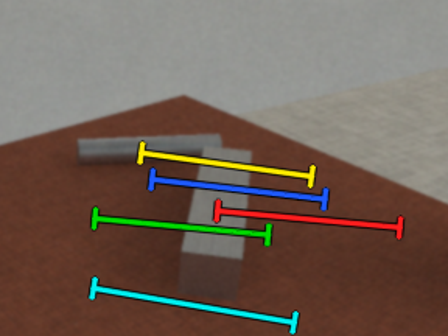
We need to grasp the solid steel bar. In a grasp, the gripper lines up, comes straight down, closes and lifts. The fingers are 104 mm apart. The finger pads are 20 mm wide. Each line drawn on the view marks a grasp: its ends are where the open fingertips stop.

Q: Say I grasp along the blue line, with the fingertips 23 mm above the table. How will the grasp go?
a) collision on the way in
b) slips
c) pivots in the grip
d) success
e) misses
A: d
